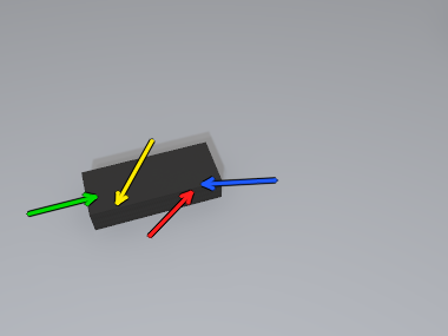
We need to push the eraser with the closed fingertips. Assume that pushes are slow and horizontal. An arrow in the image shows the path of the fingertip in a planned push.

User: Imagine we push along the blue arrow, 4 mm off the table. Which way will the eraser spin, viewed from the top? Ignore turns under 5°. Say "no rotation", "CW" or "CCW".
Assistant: no rotation
